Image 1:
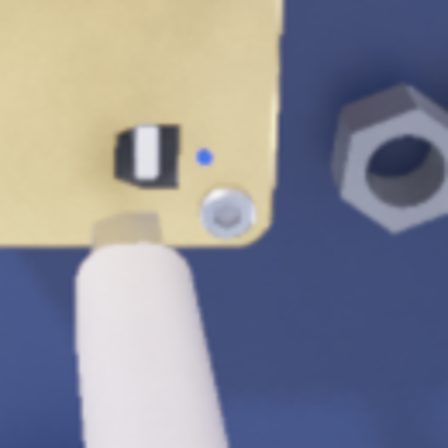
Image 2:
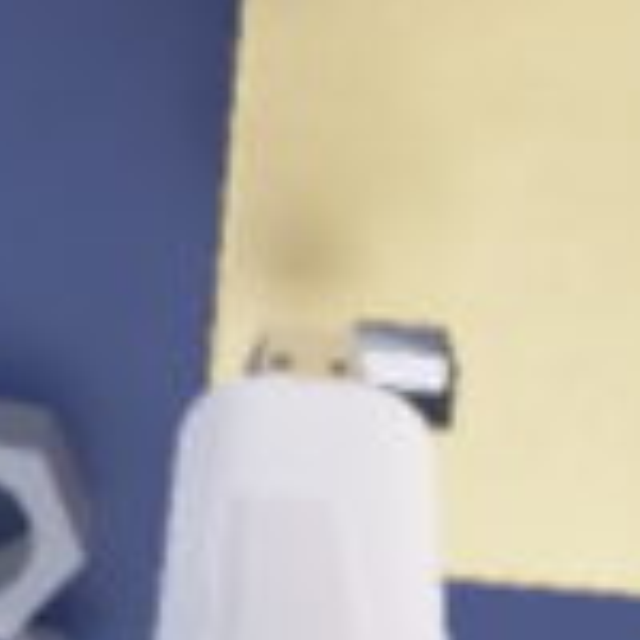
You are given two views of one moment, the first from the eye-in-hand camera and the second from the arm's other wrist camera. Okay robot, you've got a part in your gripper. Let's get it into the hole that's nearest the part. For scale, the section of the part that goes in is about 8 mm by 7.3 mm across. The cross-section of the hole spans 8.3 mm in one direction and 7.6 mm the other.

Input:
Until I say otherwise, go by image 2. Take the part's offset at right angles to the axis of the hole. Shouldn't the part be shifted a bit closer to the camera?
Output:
No
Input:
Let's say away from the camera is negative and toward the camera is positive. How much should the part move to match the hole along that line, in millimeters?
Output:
-3.6 mm
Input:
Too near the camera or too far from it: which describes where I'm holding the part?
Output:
Too near the camera.
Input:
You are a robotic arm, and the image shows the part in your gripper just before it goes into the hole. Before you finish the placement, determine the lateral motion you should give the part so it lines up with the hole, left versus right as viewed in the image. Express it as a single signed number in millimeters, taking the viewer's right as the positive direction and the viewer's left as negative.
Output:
+5.8 mm
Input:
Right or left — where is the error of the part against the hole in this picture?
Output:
Left
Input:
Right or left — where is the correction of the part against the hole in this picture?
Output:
Right
